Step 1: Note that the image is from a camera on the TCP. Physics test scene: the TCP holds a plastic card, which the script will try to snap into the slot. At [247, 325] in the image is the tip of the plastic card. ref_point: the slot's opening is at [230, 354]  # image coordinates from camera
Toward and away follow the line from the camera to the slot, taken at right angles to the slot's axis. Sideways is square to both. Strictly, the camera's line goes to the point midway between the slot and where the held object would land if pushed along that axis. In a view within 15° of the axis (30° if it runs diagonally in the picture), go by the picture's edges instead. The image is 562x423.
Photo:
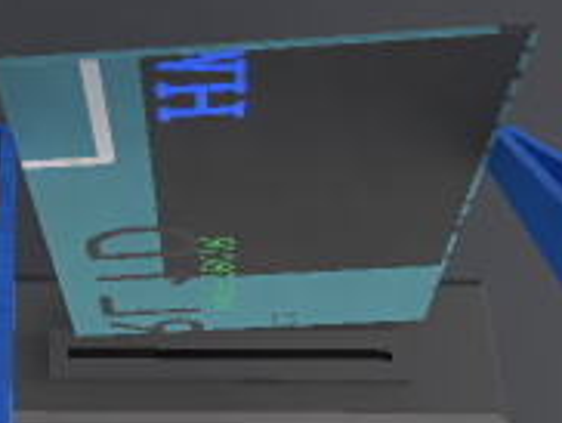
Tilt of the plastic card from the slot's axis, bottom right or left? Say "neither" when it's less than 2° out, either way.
right
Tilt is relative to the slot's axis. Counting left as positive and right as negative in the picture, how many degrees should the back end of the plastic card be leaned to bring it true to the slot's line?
-8.5°
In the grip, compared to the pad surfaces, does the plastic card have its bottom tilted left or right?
right
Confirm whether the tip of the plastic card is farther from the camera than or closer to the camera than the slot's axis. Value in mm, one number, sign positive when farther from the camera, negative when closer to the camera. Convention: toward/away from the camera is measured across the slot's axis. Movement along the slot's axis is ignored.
-0.1
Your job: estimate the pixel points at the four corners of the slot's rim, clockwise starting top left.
[71, 347], [387, 349], [388, 360], [71, 358]
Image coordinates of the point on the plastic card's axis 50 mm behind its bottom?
[253, 193]
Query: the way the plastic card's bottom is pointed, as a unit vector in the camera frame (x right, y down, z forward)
[0.11, 0.55, 0.83]
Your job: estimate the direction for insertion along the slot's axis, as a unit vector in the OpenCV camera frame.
[-0.04, 0.52, 0.86]
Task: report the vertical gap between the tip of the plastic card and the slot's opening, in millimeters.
17.7 mm
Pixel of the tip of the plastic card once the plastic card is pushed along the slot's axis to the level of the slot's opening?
[230, 354]
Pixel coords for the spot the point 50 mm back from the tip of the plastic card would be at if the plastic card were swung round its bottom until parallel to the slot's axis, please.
[314, 211]
